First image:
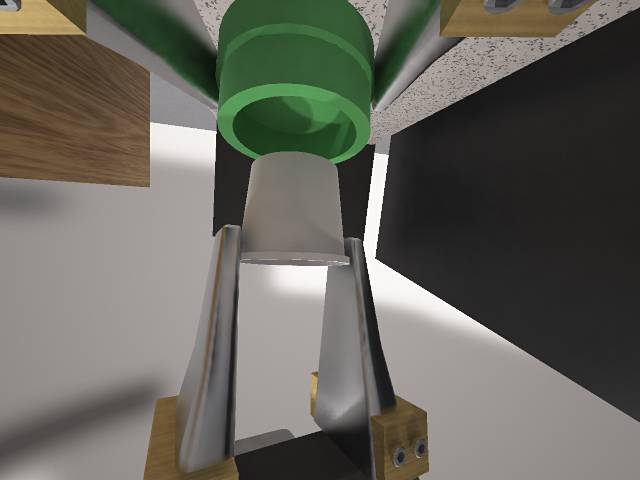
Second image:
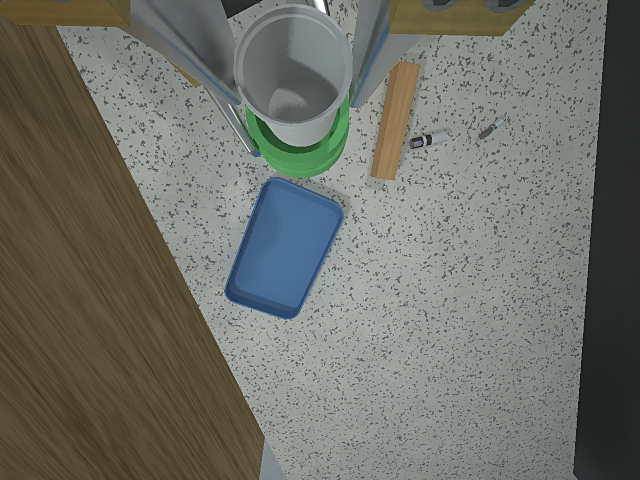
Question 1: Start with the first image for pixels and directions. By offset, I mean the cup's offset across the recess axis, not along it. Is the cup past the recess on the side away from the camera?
Yes
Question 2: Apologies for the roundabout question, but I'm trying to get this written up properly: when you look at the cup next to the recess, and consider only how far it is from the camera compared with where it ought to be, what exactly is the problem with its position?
It's too far from the camera
